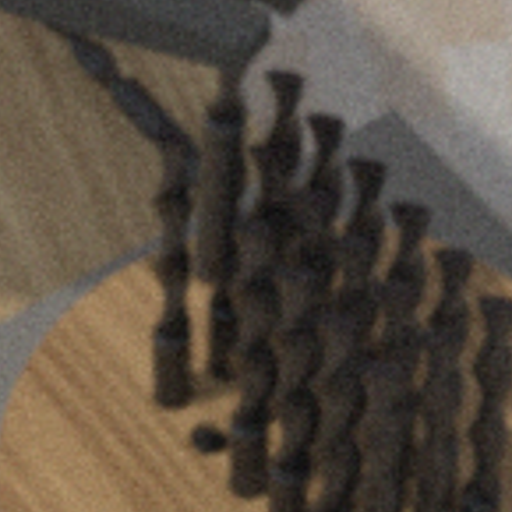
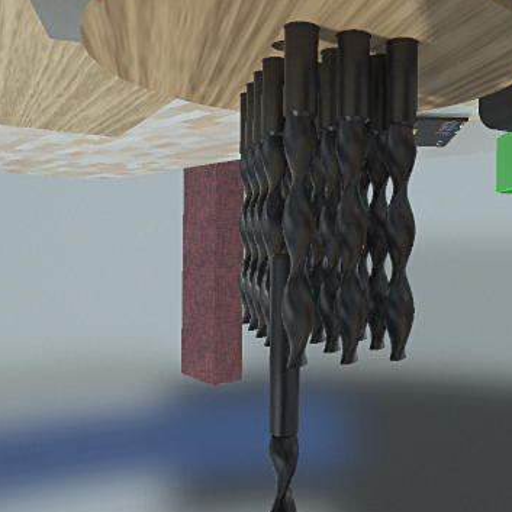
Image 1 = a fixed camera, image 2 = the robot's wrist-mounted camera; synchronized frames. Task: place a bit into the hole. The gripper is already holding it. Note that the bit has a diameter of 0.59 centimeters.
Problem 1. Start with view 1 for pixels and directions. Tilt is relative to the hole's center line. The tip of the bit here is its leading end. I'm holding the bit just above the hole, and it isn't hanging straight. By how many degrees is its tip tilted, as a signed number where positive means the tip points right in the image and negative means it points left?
-2°
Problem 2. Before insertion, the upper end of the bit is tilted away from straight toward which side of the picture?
Right
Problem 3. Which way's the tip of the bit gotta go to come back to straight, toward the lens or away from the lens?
Toward
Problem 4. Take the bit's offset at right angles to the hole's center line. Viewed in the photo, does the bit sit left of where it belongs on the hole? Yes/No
No
